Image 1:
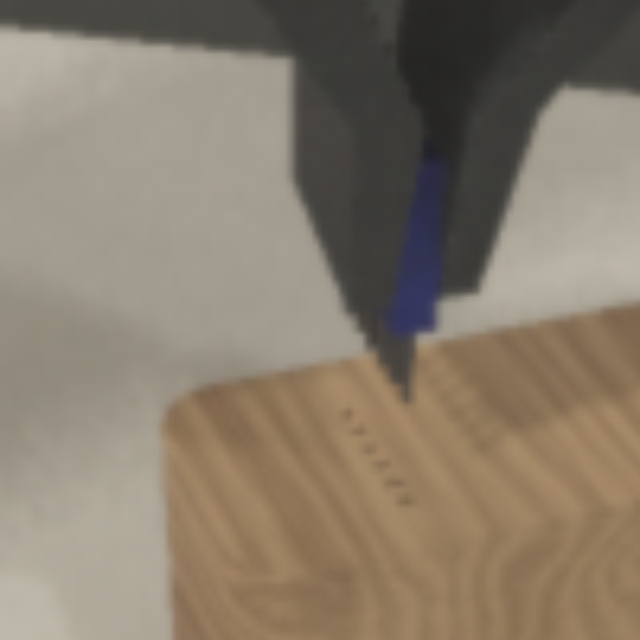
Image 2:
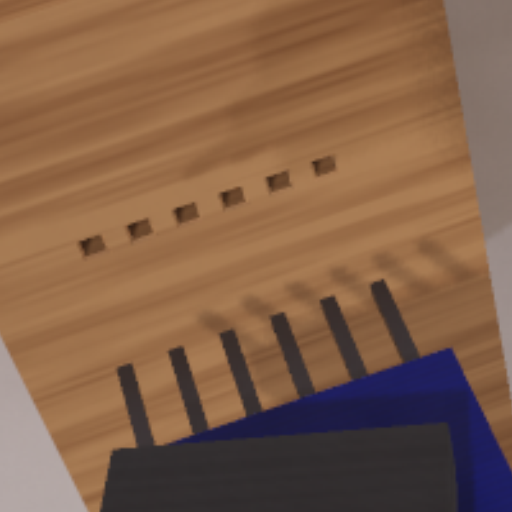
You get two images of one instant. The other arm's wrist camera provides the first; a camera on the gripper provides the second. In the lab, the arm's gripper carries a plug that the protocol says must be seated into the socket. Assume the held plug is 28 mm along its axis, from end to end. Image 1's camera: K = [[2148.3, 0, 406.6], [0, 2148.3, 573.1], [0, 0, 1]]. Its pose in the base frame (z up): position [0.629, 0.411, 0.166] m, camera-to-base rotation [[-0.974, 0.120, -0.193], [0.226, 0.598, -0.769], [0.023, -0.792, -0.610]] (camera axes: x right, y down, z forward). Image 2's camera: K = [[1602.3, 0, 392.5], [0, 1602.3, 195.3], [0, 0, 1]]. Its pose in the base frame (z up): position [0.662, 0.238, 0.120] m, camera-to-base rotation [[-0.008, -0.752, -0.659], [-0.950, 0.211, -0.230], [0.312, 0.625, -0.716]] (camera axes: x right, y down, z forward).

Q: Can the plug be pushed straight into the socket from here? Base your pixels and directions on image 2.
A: Yes. It's lined up and straight, so push it straight in.
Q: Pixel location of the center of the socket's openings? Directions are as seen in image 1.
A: (375,455)
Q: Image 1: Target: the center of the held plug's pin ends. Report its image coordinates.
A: (377,356)
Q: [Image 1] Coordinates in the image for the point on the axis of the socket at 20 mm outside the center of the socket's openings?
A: (378,294)
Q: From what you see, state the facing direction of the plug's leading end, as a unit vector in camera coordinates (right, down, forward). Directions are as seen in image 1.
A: [-0.02, 0.79, 0.61]
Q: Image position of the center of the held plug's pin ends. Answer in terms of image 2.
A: (253,327)
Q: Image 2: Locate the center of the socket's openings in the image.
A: (210,207)
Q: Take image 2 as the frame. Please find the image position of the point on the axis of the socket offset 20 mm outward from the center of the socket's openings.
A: (284,407)
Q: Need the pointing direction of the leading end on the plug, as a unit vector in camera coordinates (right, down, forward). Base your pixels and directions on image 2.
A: [-0.31, -0.62, 0.72]
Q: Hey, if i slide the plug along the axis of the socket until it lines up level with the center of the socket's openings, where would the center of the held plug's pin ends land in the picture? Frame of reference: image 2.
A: (209,207)
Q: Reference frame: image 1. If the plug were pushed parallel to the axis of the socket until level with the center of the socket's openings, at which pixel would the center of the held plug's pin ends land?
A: (375,455)
